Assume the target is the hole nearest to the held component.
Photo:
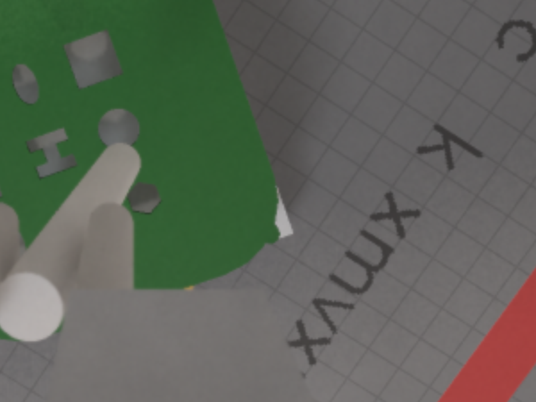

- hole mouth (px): (118, 129)
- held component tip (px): (120, 162)
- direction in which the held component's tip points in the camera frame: [0.15, -0.14, 0.98]
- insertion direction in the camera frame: [0.02, -0.11, 0.99]
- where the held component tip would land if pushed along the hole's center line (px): (122, 143)

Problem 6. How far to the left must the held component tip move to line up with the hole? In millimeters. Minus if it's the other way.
0.8

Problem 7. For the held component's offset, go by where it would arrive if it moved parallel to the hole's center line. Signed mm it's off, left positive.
-0.8 mm

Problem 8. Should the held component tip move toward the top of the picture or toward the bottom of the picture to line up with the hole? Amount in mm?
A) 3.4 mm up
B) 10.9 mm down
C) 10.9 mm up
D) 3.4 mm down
A

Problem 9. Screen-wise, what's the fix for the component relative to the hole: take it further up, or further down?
Take it further up on the screen.

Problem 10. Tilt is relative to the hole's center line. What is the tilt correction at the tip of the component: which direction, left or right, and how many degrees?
Left, 7°

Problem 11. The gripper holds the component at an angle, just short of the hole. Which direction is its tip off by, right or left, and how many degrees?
Right, 7 degrees

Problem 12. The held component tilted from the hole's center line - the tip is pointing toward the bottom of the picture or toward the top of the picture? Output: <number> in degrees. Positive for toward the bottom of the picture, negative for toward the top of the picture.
-2

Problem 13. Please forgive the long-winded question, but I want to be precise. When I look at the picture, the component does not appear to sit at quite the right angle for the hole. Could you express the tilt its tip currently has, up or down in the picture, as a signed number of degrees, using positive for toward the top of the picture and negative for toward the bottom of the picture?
+2°
